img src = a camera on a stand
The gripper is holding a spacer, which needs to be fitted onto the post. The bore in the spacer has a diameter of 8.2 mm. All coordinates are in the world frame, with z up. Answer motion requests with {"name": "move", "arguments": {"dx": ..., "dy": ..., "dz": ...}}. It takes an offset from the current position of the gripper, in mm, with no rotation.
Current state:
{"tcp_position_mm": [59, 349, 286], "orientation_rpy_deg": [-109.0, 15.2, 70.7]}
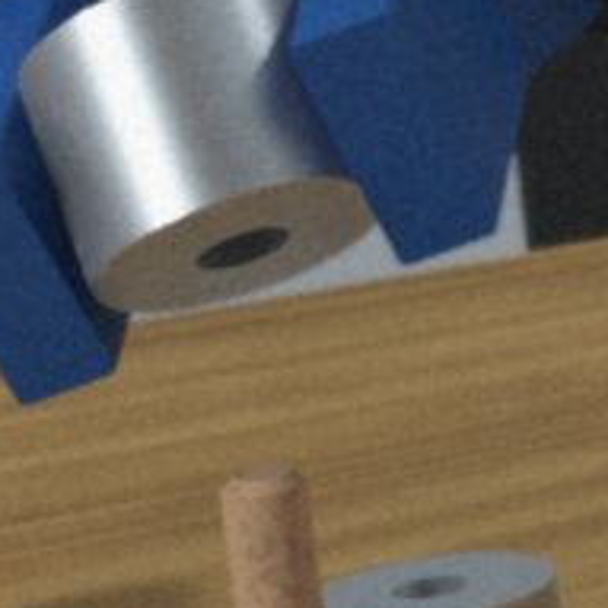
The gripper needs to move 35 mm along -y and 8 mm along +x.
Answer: {"name": "move", "arguments": {"dx": 8, "dy": -35, "dz": 0}}

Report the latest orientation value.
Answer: [-109.0, 15.2, 70.7]
